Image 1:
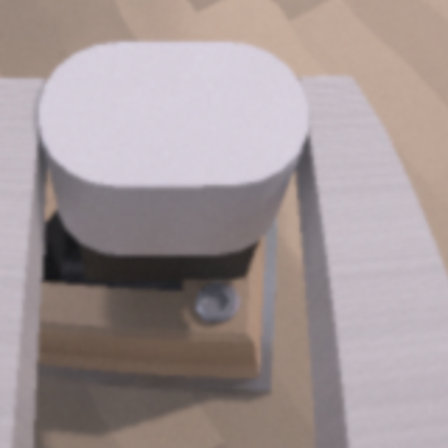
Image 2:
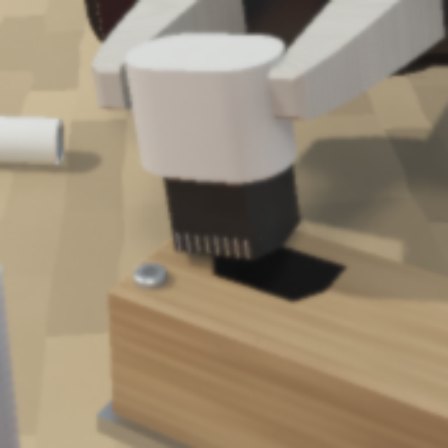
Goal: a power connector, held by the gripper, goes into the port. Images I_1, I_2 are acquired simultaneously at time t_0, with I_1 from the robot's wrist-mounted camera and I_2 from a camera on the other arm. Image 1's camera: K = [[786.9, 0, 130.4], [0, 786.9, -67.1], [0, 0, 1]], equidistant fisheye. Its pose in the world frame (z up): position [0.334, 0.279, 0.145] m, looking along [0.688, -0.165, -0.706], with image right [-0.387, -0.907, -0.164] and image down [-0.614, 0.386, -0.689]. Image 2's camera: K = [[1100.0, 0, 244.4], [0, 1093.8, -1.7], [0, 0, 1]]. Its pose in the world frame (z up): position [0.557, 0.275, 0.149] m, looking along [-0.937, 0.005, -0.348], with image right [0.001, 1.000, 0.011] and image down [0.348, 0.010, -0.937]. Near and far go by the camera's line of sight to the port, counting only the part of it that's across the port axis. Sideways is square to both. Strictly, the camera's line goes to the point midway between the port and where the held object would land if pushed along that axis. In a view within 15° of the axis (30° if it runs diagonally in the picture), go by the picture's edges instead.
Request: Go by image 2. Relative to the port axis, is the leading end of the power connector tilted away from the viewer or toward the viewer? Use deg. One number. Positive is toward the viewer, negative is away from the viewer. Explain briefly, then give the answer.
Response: Leading end at (230, 236)
30 mm back along its center line: (208, 88)
If it were straight, that would be at (231, 91)
The difference has a component of 4.9 px away from the viewer
At about 2.39 px/mm, that's 4.9 / 2.39 = 2.1 mm
Its back end leans asin(2.1 / 30) = 4° that way, so its leading end points toward the viewer
=> +4
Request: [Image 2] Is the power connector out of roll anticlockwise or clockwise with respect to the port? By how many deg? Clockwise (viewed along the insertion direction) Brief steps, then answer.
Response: Across its leading end, its midline runs from (176, 231) to (286, 242)
Matched to the port, that would run from (179, 228) to (284, 246)
So it's rolled about 6° anticlockwise
=> anticlockwise, 6 degrees
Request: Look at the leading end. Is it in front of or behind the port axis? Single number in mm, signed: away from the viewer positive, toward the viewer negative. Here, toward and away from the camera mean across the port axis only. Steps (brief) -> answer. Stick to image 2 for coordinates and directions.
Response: Image 2: leading end at (230, 236), port at (272, 268)
Image 1: leading end at (165, 236), port at (110, 242)
Let g be the gap along the axis, d the offset away from image 2's camera, and s the offset to the right in image 2
s ≈ -7.9 mm
In image 2 it looks 5.4 mm out along the axis: 0.83 g + 0.56 d + 0.01 s = 5.4
In image 1 it looks -2.9 mm out along the axis: 0.41 g - 0.91 d + 0.05 s = -2.9
Solving: g = 3.6 mm, d = 4.4 mm
=> +4.4
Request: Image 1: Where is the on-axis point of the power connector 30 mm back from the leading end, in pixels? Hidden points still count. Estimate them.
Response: (172, 141)
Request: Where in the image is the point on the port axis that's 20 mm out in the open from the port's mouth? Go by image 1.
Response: (82, 187)
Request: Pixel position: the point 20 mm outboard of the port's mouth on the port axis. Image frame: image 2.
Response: (274, 172)
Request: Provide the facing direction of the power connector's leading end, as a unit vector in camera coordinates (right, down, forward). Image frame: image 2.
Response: [0.12, 0.95, 0.28]
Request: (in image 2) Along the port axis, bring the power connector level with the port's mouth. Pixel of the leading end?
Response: (230, 253)
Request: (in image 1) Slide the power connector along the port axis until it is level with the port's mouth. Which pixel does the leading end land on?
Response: (169, 245)
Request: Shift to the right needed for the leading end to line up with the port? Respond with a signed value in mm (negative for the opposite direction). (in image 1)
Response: -8.0
